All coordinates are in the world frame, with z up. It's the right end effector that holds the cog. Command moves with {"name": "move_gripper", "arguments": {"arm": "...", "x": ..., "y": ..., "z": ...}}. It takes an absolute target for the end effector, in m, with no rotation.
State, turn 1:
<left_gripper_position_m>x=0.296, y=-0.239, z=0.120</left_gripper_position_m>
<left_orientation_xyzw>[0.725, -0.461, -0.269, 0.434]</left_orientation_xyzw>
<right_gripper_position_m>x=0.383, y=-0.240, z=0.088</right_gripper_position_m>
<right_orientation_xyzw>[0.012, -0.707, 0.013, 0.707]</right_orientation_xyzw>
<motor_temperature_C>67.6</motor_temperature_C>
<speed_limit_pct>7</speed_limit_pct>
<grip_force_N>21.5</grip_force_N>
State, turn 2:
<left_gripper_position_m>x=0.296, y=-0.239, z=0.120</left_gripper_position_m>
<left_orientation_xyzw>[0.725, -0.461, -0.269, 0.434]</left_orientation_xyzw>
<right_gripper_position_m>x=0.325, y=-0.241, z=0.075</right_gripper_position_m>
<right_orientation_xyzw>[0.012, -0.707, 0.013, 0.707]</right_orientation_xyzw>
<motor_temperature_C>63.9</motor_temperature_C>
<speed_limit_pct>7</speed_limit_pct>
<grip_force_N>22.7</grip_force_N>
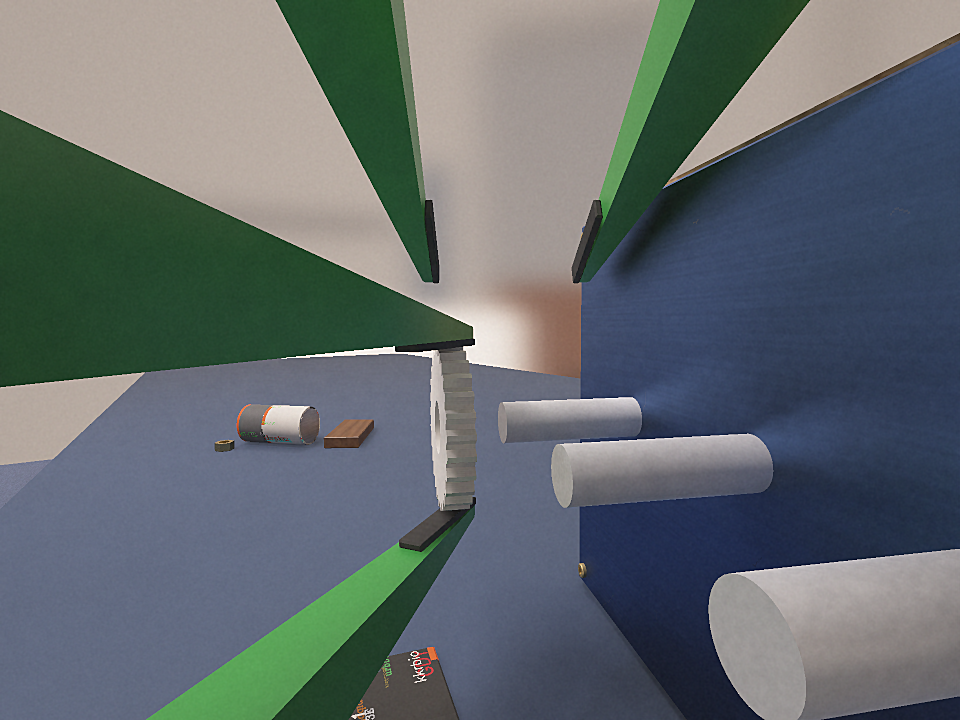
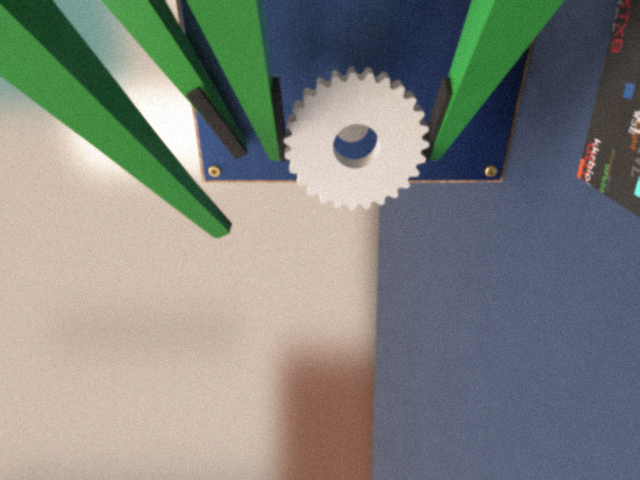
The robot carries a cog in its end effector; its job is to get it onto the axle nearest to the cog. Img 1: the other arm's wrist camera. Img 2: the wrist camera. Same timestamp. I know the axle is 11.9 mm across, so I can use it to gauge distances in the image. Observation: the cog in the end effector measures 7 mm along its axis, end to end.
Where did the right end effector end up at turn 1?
x=0.383, y=-0.240, z=0.088
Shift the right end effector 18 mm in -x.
{"name": "move_gripper", "arguments": {"arm": "right", "x": 0.307, "y": -0.241, "z": 0.075}}
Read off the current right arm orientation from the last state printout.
[0.012, -0.707, 0.013, 0.707]
